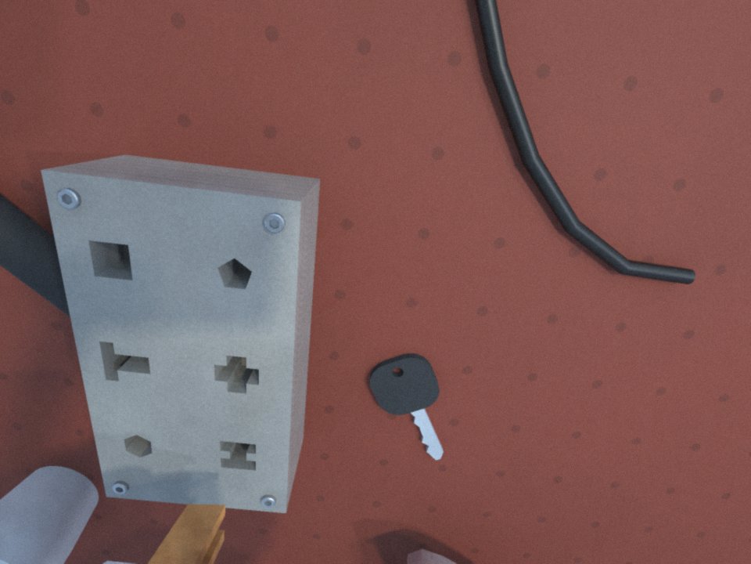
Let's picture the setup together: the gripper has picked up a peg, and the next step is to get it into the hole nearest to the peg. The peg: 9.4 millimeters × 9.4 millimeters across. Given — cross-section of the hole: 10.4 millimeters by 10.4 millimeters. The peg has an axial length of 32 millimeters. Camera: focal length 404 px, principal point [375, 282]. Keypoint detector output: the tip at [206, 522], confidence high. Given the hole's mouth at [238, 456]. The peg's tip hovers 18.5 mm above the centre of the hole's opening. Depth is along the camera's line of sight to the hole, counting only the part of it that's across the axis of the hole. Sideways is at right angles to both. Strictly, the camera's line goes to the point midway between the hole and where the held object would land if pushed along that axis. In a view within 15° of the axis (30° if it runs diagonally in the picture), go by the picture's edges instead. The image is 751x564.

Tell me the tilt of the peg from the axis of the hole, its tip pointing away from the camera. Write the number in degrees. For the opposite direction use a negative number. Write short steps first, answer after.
If it were straight, the peg would be seen about 57° from end-on
It's seen about 36° from end-on
Its tail end leans 57 - 36 = 21° towards the camera, so its tip points away from the camera
Answer: 21
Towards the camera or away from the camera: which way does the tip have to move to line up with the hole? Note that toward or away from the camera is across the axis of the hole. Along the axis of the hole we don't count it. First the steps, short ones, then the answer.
Tip at [206, 522], hole at [238, 456]
Gap along the axis ≈ 18.5 mm
Pushed straight in, it lands at [230, 464]
Its miss has a component of 10.4 px away from the camera
Scale that way ≈ 2.46 px/mm
Offset = 10.4 / 2.46 = 4.2 mm
Answer: towards
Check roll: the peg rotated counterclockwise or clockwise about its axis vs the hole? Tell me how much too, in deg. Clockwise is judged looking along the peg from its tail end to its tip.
3° counterclockwise
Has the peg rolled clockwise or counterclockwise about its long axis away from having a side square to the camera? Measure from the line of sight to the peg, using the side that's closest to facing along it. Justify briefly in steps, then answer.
Across its tip, its midline runs from [187, 522] to [224, 522]
Square to the camera, that would run from [189, 514] to [222, 530]
So it's rolled about 26° counterclockwise
Answer: counterclockwise
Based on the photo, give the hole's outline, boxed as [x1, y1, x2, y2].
[220, 441, 255, 470]
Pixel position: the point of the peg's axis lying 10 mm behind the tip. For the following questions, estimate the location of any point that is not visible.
[190, 549]
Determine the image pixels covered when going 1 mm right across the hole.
3.4
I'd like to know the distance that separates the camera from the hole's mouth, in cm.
13.7 cm
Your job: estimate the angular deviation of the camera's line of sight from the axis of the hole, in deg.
49
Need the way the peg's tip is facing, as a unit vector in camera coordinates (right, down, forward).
[-0.06, -0.04, 1.00]
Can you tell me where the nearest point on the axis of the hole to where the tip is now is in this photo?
[214, 513]
